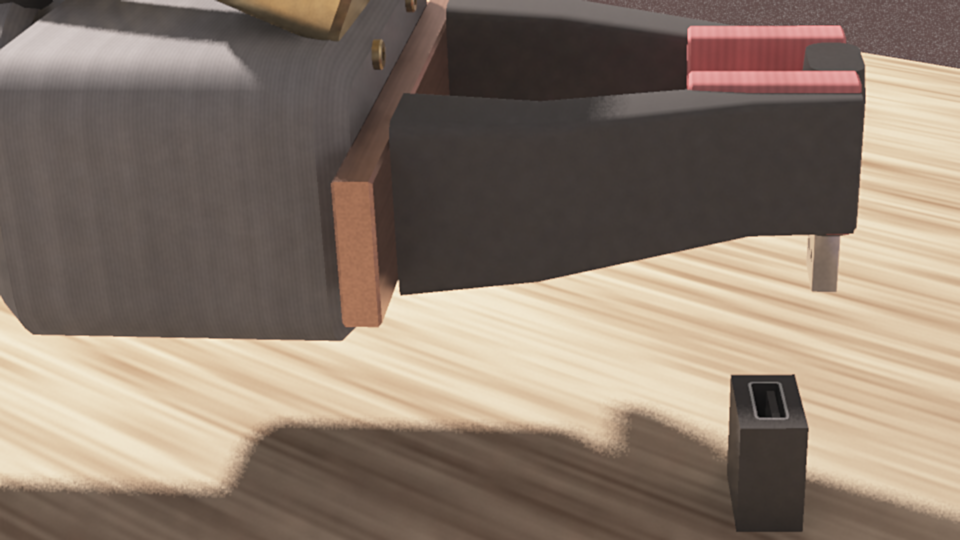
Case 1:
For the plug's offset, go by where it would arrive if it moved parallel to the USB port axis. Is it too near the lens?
No

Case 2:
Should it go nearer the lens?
Yes

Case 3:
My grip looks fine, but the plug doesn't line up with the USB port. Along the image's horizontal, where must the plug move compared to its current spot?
To the left of it.

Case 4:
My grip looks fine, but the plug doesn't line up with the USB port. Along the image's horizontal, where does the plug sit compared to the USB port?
To the right of it.

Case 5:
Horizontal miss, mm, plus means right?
8.1 mm

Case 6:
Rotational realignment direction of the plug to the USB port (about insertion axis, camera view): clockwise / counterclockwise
counterclockwise

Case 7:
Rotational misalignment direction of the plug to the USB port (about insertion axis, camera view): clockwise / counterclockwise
clockwise
